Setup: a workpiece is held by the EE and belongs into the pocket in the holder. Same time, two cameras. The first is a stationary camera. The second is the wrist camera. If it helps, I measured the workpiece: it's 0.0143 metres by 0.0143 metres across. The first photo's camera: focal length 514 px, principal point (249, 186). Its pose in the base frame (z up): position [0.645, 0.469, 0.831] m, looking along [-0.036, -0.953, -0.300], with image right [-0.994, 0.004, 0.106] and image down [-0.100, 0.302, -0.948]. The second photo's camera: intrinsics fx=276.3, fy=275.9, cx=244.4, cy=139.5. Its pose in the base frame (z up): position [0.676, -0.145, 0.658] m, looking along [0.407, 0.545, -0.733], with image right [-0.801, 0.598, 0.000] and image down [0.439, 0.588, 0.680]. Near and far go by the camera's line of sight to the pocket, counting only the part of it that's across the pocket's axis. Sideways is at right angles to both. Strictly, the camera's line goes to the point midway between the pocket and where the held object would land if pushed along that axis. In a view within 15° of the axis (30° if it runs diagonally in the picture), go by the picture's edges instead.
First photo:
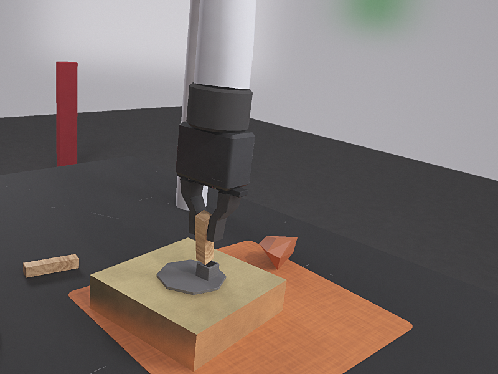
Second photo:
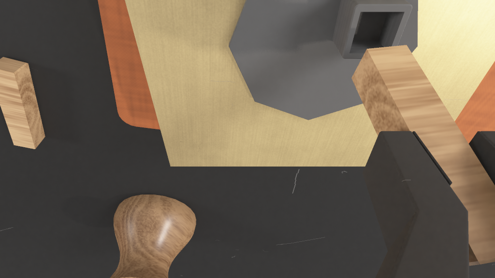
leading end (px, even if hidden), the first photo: (204, 259)
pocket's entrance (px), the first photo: (208, 263)
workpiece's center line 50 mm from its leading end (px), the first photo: (204, 227)
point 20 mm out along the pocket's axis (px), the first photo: (209, 247)
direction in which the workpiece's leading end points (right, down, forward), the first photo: [-0.04, 0.79, 0.61]
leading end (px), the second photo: (376, 60)
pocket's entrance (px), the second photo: (375, 33)
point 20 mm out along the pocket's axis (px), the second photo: (397, 59)
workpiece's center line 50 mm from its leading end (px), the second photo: (446, 192)
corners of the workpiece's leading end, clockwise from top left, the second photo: (367, 48), (402, 45), (385, 71), (353, 75)
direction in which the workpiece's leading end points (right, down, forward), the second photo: [-0.16, -0.86, 0.48]
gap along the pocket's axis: 7.5 mm
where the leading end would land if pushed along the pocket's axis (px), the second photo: (369, 51)
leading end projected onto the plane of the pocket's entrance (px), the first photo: (204, 265)

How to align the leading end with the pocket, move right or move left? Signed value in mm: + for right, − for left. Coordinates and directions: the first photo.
4.3

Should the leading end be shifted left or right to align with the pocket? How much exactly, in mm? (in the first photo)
right, 4.3 mm

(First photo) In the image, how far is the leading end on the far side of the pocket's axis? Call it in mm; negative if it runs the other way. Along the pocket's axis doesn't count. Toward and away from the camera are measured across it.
-5.4

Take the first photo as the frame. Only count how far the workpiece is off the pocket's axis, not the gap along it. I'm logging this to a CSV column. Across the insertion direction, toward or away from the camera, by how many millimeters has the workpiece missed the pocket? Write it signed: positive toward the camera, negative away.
5.4

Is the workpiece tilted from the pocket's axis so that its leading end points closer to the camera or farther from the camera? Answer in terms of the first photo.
farther

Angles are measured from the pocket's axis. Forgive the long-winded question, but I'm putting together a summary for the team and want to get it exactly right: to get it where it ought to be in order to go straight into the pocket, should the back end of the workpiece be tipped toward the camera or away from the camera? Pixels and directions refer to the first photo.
Away

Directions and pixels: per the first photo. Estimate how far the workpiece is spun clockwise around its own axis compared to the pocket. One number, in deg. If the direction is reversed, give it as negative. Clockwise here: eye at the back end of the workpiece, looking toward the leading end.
0
